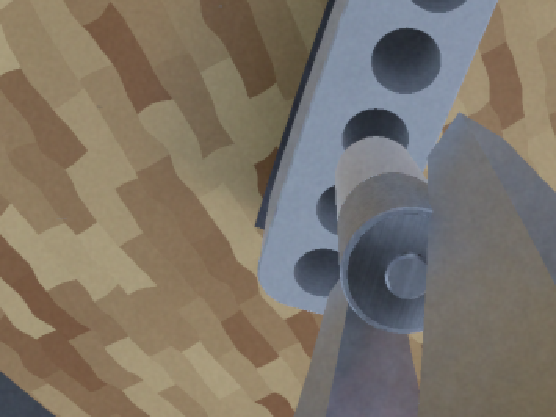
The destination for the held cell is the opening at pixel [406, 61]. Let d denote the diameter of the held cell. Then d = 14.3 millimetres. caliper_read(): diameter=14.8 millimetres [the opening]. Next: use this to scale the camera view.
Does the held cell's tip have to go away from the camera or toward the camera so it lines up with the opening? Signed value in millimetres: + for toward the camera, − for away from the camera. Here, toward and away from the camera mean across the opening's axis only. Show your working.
Tip at (375, 176), opening at (406, 61)
Gap along the axis ≈ 30.0 mm
Pushed straight in, it lands at (370, 110)
Its miss has a component of 42.7 px away from the camera
Scale that way ≈ 4.39 px/mm
Offset = 42.7 / 4.39 = 9.7 mm
Answer: 9.7
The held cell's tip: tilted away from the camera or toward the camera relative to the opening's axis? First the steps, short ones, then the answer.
Tip at (375, 176)
50 mm back along its center line: (408, 273)
If it were straight, that would be at (394, 383)
The difference has a component of 93.8 px toward the camera
At about 6.79 px/mm, that's 93.8 / 6.79 = 13.8 mm
Its back end leans asin(13.8 / 50) = 16° that way, so its tip points away from the camera
Answer: Away
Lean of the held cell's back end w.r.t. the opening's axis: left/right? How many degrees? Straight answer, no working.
Right, 4°
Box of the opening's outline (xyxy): [371, 27, 441, 94]
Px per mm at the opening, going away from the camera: 4.5
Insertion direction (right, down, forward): [-0.08, -0.49, 0.87]
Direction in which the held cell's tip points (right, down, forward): [-0.11, -0.22, 0.97]
